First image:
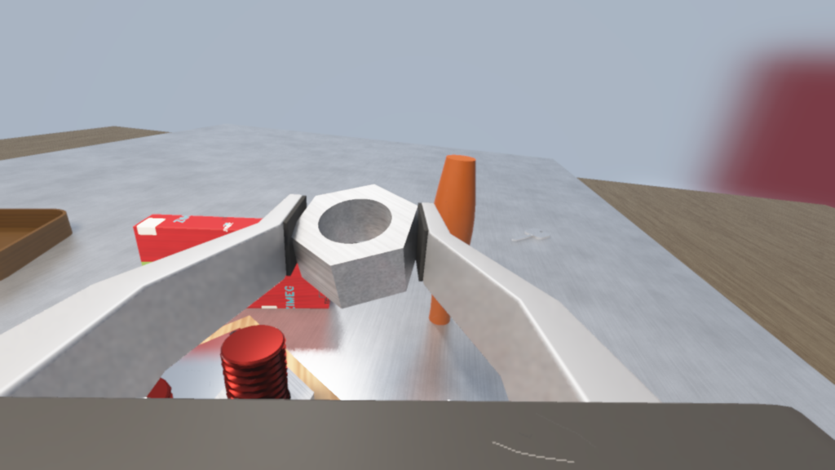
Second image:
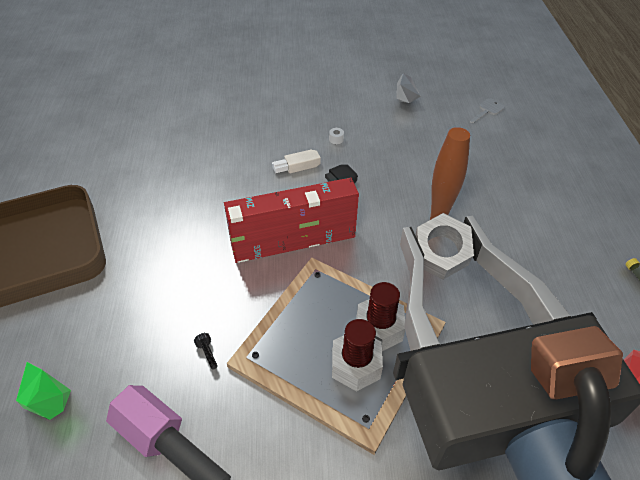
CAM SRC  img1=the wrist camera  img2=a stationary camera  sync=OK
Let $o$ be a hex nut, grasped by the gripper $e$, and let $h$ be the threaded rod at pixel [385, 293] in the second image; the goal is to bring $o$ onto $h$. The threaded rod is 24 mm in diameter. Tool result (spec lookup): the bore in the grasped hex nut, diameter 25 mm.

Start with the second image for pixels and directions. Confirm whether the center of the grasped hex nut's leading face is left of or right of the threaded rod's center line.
right
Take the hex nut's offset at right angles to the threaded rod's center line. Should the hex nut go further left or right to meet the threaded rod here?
left
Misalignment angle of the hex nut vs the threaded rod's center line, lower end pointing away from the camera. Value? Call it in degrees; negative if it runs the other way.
18
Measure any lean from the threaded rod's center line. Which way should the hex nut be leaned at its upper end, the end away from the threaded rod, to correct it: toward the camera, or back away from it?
Back away from it
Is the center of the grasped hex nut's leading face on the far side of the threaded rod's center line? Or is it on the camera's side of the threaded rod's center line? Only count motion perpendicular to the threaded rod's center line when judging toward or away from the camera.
far side
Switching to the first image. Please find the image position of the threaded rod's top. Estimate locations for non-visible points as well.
(253, 342)
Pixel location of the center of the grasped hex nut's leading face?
(362, 262)
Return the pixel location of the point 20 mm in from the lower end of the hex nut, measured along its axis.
(355, 220)
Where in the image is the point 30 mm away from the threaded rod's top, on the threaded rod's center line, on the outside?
(246, 275)
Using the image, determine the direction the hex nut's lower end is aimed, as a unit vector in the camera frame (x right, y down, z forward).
[0.03, 0.76, 0.64]
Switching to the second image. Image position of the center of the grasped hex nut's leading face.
(440, 251)
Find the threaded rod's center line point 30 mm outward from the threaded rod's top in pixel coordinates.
(389, 269)
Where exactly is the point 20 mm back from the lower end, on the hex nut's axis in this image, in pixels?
(445, 241)
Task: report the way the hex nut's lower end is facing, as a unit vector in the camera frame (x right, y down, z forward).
[0.05, 0.39, 0.92]
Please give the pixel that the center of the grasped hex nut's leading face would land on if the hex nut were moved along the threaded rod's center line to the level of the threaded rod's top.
(433, 280)
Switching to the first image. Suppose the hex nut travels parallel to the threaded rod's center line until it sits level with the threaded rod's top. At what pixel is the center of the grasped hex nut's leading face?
(360, 338)
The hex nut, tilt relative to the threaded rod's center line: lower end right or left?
right
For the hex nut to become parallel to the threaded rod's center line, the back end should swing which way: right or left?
right
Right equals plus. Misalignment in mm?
41.0 mm
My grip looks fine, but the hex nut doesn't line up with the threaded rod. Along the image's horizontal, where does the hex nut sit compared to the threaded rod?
To the right of it.
